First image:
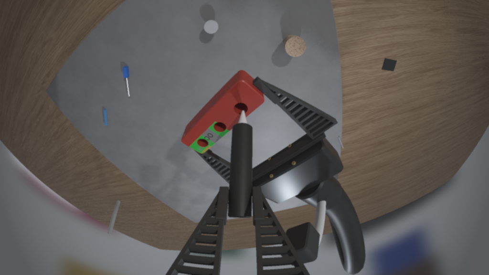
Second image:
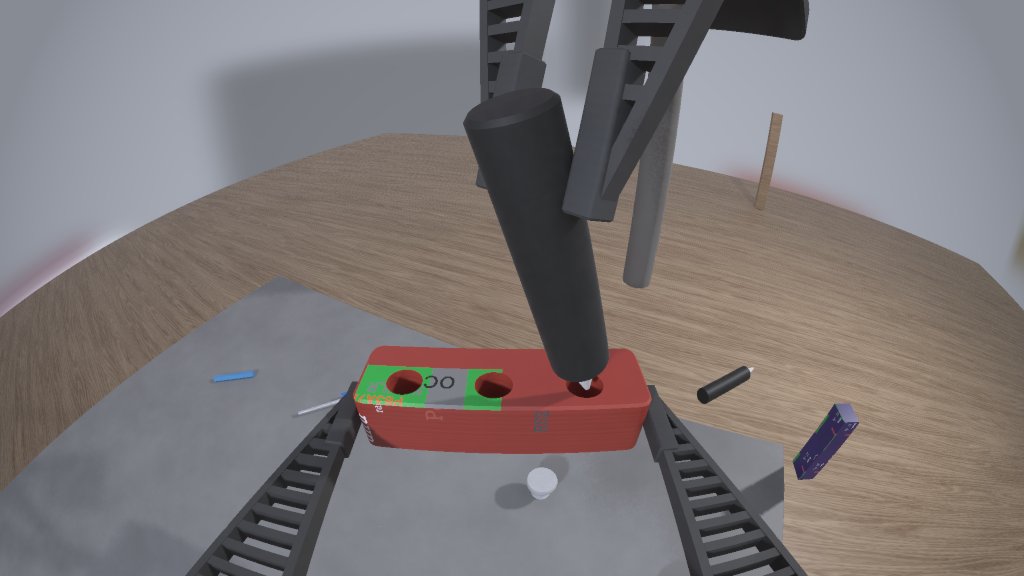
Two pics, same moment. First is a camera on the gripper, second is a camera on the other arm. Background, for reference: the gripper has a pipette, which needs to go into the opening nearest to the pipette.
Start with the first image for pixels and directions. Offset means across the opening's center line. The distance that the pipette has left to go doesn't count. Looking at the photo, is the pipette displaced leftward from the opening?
No
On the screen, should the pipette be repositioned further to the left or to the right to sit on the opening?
It should be repositioned further to the left.
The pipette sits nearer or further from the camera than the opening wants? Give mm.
Further, 1.6 mm.
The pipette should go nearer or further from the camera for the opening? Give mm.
Nearer, 1.6 mm.
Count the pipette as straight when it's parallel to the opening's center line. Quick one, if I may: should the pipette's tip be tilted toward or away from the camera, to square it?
Away
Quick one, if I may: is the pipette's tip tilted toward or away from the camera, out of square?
Toward
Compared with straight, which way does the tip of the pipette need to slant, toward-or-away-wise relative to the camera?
Away from the camera
